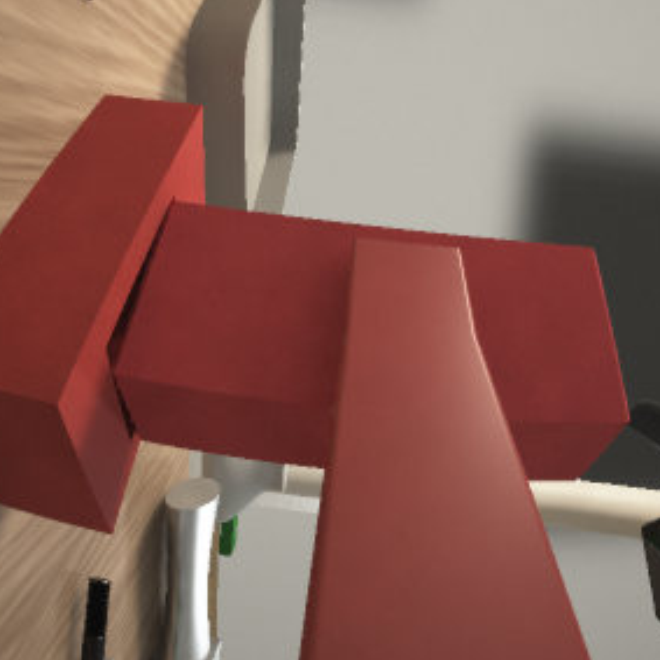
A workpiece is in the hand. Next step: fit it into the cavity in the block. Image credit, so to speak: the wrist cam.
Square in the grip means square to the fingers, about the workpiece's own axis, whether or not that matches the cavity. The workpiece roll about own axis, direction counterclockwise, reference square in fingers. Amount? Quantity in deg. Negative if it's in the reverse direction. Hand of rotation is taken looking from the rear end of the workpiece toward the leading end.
15
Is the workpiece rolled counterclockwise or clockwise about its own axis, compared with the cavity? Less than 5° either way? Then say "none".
Counterclockwise
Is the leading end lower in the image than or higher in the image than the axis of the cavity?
Lower
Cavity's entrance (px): (150, 314)
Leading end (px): (151, 319)
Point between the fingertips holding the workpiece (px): (392, 331)
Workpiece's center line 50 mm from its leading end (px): (429, 354)
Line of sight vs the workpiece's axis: 74°
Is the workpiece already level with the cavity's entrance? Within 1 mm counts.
Yes
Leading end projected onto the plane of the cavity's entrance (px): (149, 319)
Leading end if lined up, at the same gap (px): (152, 315)
